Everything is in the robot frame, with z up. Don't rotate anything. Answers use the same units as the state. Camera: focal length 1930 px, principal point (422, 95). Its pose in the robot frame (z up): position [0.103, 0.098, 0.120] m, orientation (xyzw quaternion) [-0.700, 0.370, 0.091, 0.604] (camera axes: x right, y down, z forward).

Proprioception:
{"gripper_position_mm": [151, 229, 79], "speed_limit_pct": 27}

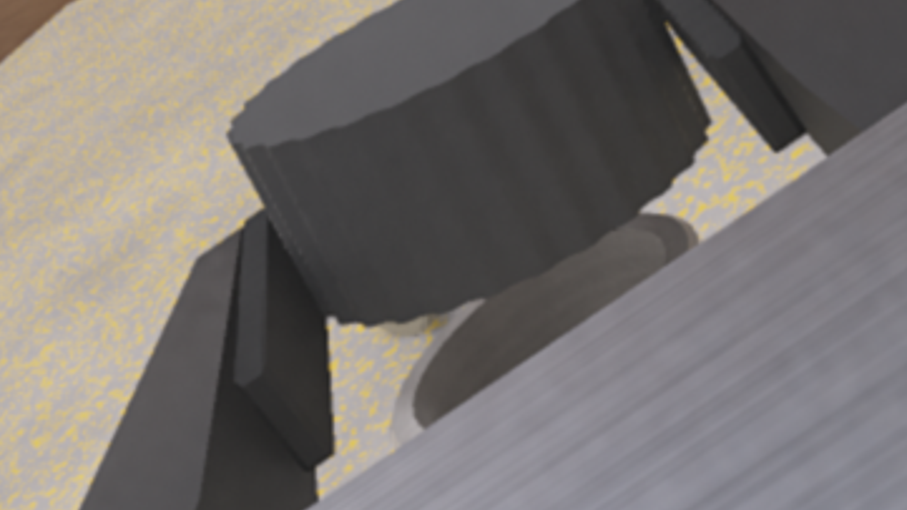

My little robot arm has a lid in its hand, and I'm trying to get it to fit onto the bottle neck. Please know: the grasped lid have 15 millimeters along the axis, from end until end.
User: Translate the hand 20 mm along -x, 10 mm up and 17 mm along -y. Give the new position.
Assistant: [131, 212, 89]
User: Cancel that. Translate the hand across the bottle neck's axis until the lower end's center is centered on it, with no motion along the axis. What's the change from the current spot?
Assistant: [-4, 1, 0]
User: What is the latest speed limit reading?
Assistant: 27%
